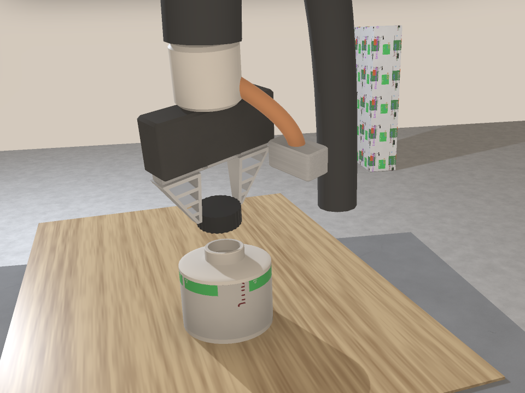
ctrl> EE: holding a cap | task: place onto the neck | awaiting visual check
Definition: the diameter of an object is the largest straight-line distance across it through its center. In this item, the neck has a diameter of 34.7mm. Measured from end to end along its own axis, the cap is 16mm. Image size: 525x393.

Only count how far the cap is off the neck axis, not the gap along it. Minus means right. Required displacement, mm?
-2.9 mm
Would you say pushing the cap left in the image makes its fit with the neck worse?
Yes
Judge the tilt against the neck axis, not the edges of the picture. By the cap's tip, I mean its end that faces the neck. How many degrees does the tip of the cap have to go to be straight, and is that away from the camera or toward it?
11.3°, toward the camera
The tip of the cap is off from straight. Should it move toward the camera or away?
toward
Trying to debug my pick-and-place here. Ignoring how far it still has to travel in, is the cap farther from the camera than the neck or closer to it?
Farther
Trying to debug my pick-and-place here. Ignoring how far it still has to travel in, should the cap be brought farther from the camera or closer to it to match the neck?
Closer
